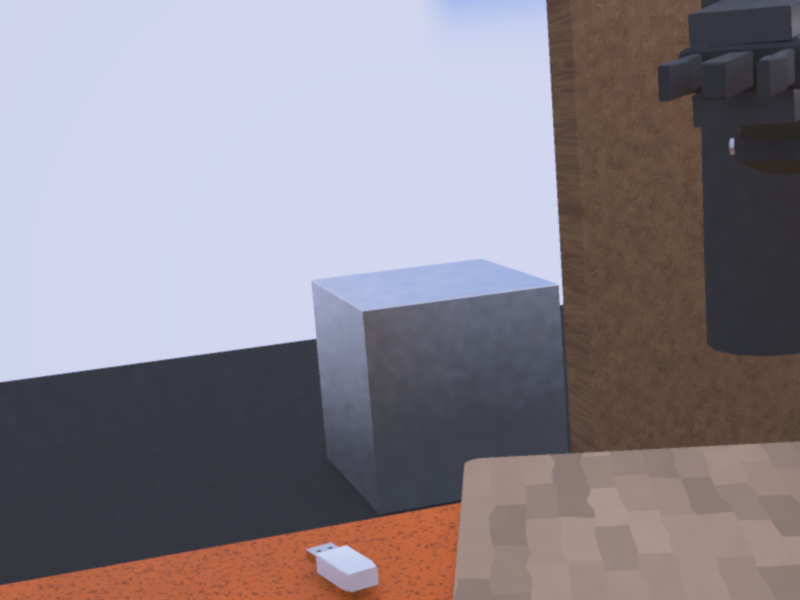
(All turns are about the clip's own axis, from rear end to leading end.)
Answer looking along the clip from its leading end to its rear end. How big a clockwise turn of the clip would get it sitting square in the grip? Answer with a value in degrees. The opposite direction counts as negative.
-1

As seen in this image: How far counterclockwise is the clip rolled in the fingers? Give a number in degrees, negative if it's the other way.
-1
